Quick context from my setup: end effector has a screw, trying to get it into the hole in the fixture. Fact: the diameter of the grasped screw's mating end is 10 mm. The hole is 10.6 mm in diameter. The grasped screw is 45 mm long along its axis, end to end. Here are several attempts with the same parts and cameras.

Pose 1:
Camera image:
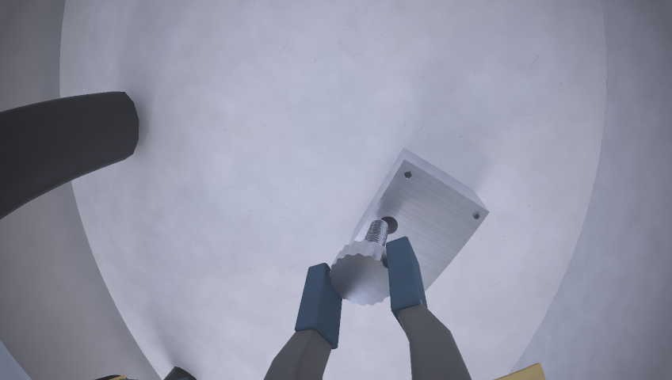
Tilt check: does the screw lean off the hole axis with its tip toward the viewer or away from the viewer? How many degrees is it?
0°
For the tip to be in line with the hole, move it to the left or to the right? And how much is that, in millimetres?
right, 4.1 mm
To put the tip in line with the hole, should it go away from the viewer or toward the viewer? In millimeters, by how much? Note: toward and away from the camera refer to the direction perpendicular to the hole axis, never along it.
away, 1.4 mm
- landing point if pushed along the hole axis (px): (380, 221)
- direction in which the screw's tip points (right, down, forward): [0.29, -0.31, 0.91]

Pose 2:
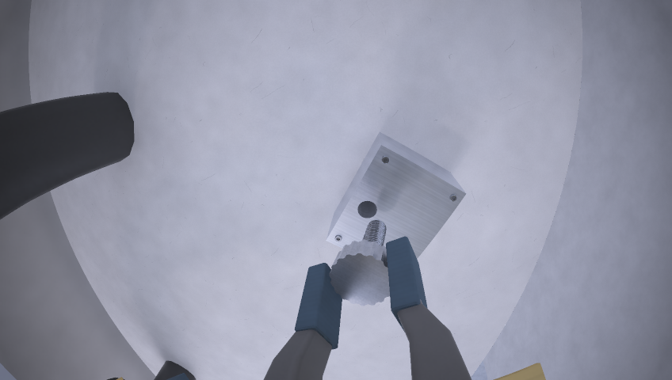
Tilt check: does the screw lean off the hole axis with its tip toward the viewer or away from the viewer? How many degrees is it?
away, 5°
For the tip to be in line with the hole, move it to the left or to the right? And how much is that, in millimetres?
left, 5.2 mm
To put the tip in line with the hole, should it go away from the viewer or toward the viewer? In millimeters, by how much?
toward, 3.7 mm
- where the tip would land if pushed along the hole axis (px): (376, 215)
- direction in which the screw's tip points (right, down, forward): [0.26, -0.31, 0.92]

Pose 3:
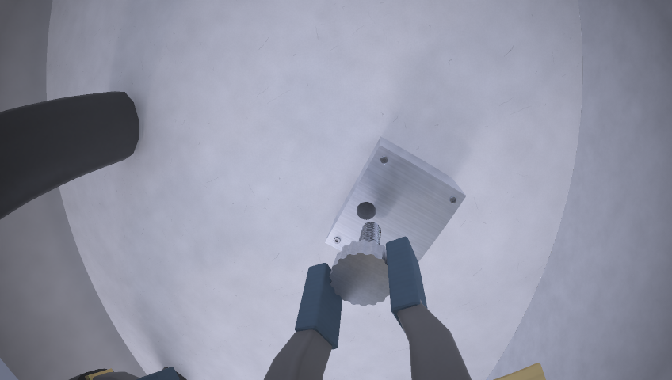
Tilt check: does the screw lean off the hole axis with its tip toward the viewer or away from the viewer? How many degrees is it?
away, 2°
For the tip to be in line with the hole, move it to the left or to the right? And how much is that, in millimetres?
left, 4.2 mm
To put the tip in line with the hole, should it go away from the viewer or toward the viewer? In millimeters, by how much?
toward, 5.0 mm
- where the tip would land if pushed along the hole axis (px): (372, 220)
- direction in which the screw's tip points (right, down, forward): [0.19, -0.28, 0.94]
